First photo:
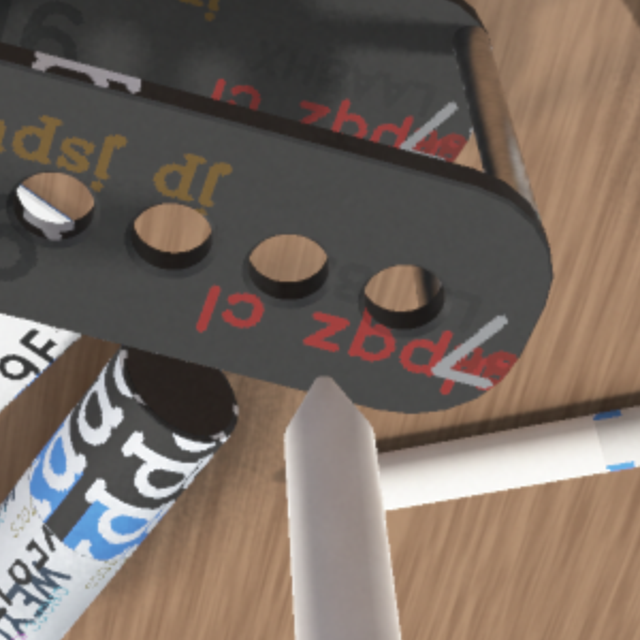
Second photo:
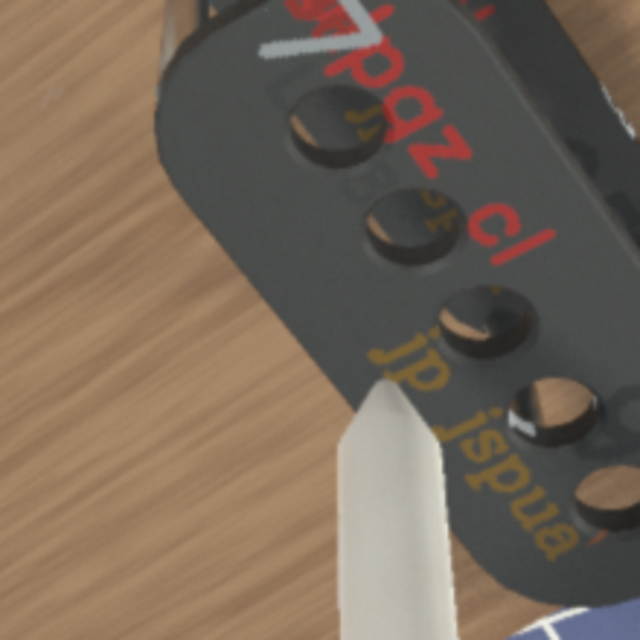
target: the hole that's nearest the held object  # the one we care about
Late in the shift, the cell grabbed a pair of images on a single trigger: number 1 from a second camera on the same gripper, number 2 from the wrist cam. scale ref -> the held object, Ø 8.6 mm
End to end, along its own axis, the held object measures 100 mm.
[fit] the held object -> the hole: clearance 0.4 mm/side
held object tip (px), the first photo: (324, 384)
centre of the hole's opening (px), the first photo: (288, 271)
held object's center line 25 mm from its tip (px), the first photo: (343, 587)
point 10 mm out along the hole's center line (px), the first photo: (291, 331)
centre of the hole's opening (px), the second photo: (414, 232)
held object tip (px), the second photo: (385, 389)
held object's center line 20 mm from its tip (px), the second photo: (395, 573)
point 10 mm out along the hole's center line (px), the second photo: (424, 297)
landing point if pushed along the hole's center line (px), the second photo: (369, 237)
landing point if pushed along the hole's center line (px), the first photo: (315, 248)
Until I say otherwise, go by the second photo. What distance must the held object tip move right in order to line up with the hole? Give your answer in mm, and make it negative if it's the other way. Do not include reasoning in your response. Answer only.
4
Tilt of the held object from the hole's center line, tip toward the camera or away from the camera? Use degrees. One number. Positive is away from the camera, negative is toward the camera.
-1
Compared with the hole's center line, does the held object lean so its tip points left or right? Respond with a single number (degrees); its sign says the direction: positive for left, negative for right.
-2
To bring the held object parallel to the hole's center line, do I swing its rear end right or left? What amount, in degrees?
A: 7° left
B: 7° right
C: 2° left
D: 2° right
D
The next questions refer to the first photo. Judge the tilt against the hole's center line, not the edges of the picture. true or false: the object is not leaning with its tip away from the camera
false
